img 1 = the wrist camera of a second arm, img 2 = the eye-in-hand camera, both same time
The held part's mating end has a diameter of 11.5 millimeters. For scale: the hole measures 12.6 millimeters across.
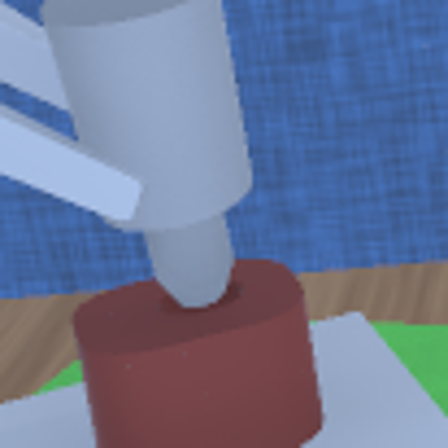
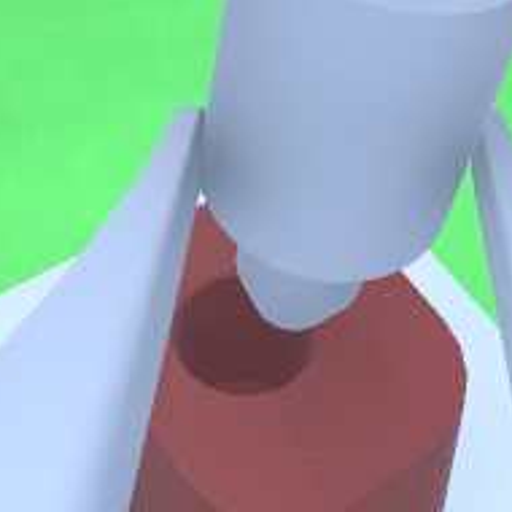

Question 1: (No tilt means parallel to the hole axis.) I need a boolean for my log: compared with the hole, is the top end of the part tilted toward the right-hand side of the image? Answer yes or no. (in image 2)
yes

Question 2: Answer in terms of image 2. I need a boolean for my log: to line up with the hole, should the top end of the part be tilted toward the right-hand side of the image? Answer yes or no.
no

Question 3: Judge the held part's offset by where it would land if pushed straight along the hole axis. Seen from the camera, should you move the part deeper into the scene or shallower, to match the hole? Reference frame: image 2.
Shallower

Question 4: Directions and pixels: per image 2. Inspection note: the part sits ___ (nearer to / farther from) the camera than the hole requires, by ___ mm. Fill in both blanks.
Farther from, 2.4 mm

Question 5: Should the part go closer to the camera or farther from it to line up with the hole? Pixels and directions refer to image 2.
Closer

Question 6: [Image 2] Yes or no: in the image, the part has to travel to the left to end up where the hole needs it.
Yes
